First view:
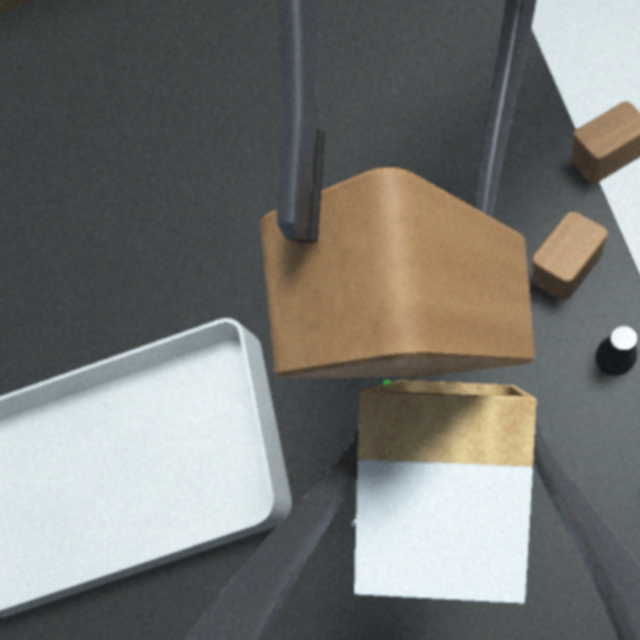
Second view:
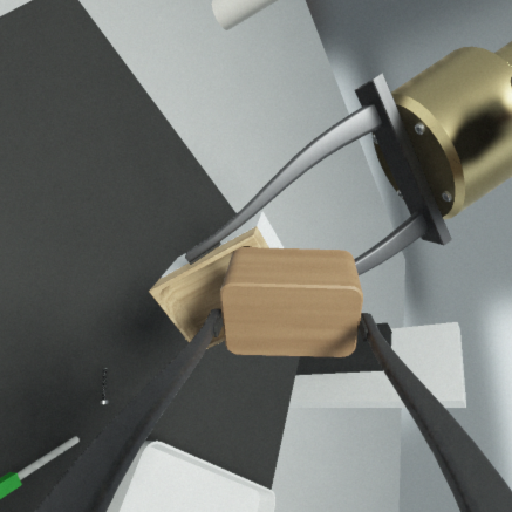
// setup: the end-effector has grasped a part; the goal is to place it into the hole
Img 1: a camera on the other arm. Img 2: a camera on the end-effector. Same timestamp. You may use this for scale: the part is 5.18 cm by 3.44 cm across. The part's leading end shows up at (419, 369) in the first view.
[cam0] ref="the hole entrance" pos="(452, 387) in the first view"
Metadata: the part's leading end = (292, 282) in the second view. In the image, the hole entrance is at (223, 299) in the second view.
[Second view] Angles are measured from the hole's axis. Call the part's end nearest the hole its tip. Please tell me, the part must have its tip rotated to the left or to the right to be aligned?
To the right.
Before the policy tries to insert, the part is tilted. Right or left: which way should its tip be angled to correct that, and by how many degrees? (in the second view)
Right, 2 degrees
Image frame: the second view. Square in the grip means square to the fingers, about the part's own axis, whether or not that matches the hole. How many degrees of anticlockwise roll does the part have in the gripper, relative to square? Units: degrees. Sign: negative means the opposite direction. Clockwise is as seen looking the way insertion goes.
0
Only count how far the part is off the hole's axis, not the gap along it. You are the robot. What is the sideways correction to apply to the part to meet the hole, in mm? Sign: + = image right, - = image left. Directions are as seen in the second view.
-29 mm
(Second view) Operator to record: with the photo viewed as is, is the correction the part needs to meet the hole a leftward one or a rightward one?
Leftward
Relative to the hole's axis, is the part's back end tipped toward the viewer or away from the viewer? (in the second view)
away
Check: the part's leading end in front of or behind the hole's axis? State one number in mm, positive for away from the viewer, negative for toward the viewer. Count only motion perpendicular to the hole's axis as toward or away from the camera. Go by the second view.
-19
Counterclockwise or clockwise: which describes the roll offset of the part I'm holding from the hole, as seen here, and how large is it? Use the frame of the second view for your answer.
Clockwise, 30°.
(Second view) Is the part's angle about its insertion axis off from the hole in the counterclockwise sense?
No.
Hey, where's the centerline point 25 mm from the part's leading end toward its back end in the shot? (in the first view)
(408, 250)
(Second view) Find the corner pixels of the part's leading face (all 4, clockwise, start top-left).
(232, 247), (353, 251), (344, 313), (237, 310)
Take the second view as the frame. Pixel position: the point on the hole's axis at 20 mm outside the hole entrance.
(214, 320)
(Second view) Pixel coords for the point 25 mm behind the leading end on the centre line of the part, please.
(291, 316)
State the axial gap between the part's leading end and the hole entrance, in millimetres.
5 mm
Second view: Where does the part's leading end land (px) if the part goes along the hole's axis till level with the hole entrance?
(292, 278)
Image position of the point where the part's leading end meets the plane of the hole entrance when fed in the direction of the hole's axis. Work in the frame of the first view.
(418, 394)
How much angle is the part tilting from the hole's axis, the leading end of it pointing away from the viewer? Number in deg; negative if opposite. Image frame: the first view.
-5
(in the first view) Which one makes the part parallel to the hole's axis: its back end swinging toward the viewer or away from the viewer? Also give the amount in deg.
toward, 5 degrees
